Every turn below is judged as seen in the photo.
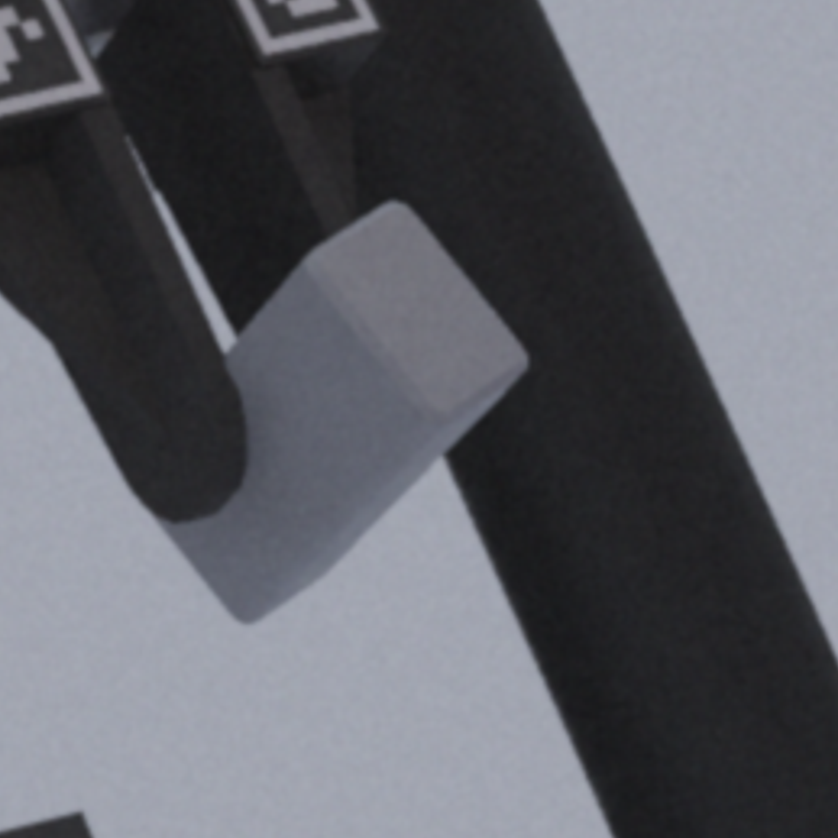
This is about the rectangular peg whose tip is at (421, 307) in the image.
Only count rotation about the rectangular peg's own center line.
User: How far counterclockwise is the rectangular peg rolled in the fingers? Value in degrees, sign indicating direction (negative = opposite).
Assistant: 15
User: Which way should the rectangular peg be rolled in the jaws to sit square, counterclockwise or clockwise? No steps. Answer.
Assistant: Clockwise
